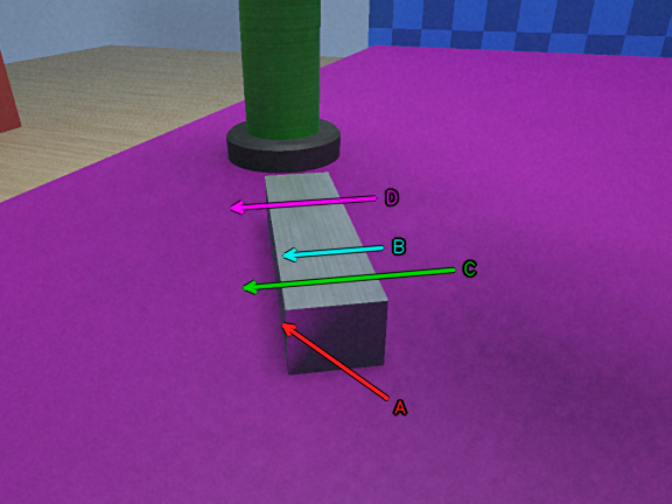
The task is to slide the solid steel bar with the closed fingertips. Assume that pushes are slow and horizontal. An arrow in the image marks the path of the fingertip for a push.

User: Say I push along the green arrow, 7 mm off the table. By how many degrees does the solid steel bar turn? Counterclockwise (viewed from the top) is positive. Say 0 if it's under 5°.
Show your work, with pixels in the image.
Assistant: The push goes from (453, 270) to (245, 287).
In the image, it goes mostly left.
The center of mass is at (312, 252). Projected to the push's height, it's at (312, 266).
The push's line passes below the center of mass.
Pushing left, below the center of mass, turns it clockwise.
Answer: -47
